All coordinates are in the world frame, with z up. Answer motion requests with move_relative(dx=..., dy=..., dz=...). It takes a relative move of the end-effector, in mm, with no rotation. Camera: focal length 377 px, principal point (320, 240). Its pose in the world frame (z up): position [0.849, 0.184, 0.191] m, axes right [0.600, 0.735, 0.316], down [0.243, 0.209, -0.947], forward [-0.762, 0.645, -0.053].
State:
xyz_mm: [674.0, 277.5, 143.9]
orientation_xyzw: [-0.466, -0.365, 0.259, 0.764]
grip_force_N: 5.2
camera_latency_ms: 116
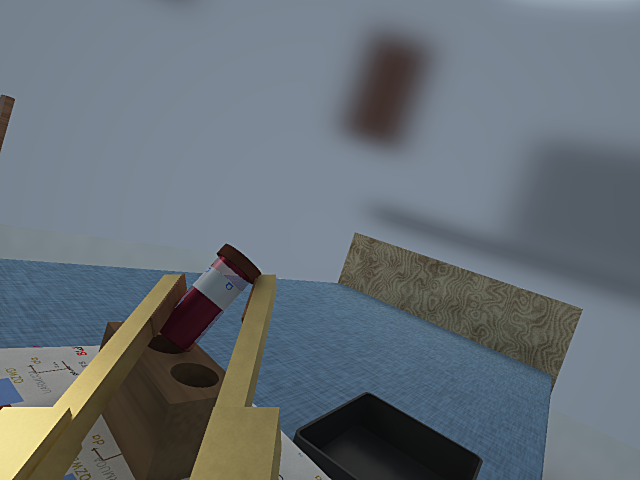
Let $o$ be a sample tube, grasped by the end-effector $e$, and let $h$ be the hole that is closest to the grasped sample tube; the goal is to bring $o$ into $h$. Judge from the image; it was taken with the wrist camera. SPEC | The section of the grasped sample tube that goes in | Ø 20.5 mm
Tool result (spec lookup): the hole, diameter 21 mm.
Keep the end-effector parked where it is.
move_relative(dx=0.0, dy=0.0, dz=0.0)

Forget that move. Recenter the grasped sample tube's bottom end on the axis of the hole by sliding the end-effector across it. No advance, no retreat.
move_relative(dx=-6.0, dy=1.0, dz=0.0)
